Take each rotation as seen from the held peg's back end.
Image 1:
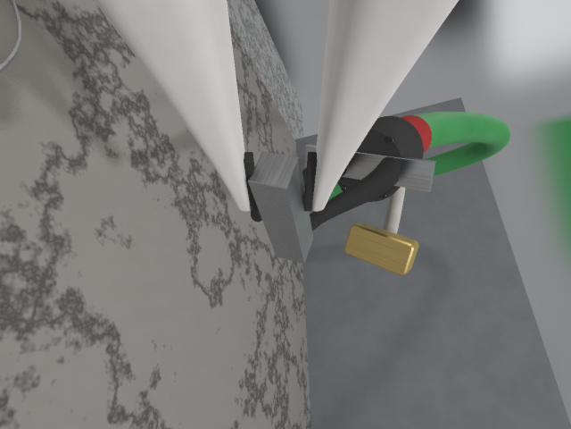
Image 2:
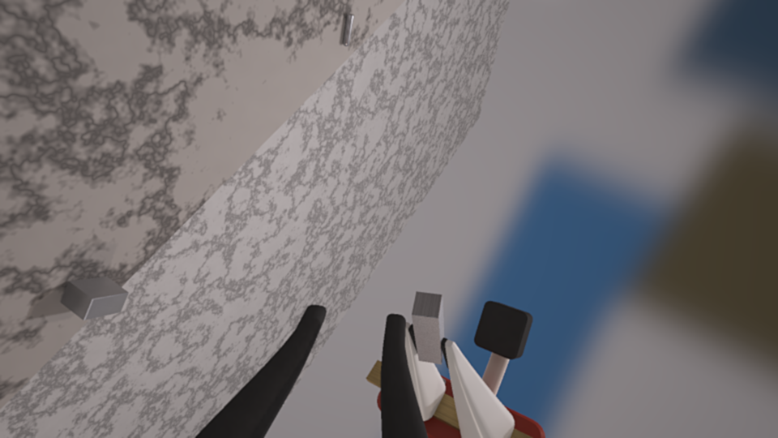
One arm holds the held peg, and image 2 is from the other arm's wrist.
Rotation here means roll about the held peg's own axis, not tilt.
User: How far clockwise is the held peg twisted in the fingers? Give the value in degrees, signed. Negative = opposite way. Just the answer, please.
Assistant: 19.4
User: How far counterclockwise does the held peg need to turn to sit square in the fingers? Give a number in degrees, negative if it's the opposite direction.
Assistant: 19.4
